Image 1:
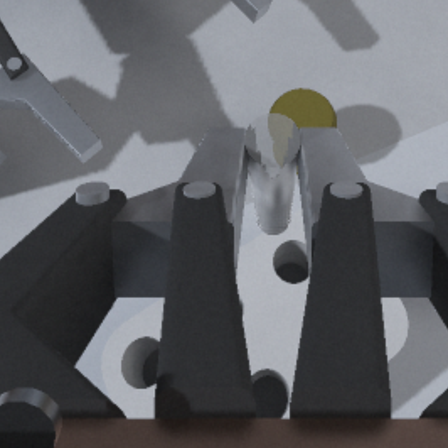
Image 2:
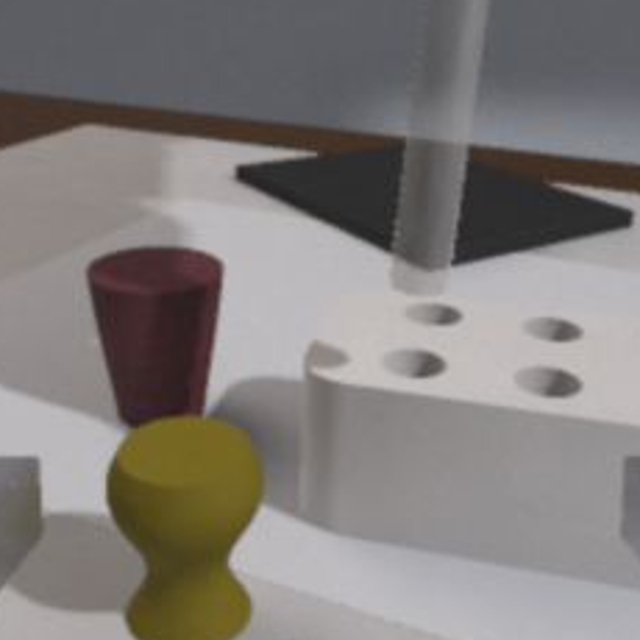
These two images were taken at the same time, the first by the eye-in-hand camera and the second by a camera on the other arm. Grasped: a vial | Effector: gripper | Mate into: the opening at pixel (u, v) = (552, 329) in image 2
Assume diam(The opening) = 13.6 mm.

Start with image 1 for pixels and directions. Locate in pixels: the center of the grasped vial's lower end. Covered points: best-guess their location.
[273, 217]
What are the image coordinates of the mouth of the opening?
[267, 395]
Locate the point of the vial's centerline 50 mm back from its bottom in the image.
[273, 174]
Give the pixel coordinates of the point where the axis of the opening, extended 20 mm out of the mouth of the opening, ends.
[266, 393]
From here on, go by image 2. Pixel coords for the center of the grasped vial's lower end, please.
[417, 288]
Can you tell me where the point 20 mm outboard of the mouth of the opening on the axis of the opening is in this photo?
[563, 244]
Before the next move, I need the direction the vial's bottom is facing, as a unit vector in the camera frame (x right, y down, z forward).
[-0.10, 0.94, 0.31]
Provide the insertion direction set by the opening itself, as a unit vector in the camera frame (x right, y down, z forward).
[-0.03, 0.93, 0.37]
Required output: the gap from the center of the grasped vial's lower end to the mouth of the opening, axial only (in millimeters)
20 mm
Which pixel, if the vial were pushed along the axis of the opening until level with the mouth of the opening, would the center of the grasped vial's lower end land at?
[410, 386]
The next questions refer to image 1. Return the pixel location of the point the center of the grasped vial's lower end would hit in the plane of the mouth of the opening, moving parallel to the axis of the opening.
[273, 235]
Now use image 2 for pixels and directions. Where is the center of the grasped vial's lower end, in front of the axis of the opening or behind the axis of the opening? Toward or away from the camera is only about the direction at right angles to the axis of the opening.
in front
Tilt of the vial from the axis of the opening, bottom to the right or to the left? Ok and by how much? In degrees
left, 3°
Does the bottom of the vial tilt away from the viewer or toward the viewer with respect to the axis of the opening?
toward
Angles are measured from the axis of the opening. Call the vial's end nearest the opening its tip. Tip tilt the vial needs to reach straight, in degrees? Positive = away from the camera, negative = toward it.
+4°
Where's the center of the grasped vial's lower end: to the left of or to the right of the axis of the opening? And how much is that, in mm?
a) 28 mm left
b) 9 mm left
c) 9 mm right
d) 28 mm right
a
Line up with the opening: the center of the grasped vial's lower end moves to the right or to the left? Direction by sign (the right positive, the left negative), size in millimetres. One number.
28
